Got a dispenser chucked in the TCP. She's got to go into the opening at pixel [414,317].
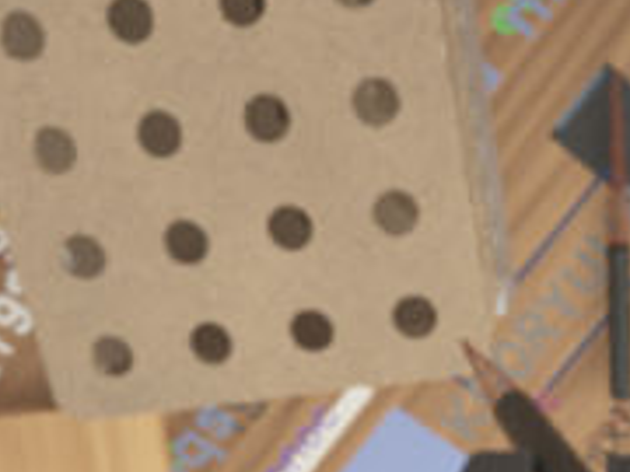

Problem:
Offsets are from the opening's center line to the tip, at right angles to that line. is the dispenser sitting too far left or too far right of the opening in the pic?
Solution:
too far right
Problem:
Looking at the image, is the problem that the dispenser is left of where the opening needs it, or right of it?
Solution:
It's right of it.
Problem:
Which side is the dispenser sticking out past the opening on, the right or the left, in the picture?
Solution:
right
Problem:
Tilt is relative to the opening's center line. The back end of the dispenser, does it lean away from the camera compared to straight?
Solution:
No
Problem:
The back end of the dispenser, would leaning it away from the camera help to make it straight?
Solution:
Yes
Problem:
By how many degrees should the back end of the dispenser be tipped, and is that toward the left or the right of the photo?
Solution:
13°, toward the left.
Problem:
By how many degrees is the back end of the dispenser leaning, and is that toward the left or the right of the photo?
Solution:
13°, toward the right.
